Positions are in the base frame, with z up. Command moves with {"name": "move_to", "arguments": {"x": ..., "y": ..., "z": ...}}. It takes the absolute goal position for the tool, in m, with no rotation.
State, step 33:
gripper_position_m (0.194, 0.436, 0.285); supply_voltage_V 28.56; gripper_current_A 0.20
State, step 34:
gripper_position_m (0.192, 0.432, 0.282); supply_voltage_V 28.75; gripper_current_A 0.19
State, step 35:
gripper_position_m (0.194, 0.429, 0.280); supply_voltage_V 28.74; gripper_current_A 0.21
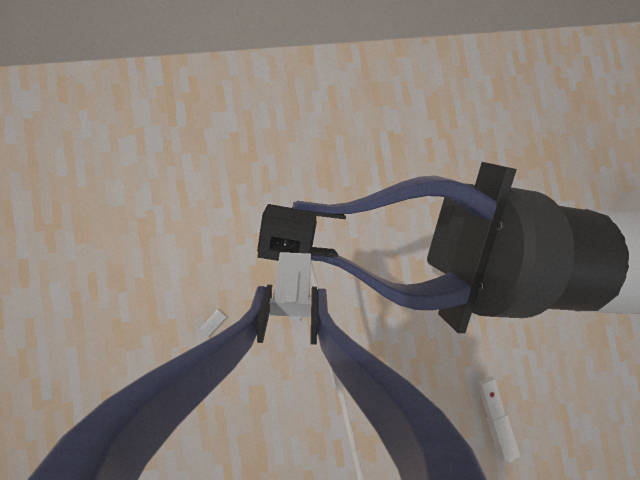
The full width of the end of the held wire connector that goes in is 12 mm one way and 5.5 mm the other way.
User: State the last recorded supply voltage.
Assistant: 28.74 V
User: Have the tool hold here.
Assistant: {"name": "move_to", "arguments": {"x": 0.194, "y": 0.429, "z": 0.280}}
